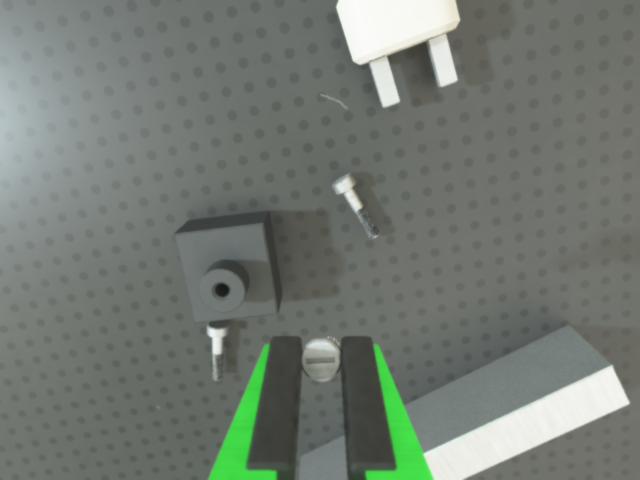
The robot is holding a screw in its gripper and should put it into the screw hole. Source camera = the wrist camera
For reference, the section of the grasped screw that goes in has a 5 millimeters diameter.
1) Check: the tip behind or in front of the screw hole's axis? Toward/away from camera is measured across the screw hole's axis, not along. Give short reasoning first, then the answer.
Tip at (330, 344), screw hole at (221, 291)
Gap along the axis ≈ 43.6 mm
Pushed straight in, it lands at (328, 285)
Its miss has a component of 30.8 px toward the viewer
Scale that way ≈ 2.43 px/mm
Offset = 30.8 / 2.43 = 12.7 mm
Final answer: In front
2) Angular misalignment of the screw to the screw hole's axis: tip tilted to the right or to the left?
Right
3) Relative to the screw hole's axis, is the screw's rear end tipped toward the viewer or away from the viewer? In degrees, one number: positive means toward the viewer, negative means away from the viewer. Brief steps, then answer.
If it were straight, the screw would be seen about 30° from end-on
It's seen about 8° from end-on
Its rear end leans 30 - 8 = 22° toward the viewer, so its tip points away from the viewer
Final answer: +22
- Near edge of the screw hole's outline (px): (223, 284)
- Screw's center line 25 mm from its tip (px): (322, 358)
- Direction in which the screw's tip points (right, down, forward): [0.10, 0.10, 0.99]
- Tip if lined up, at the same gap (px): (190, 352)
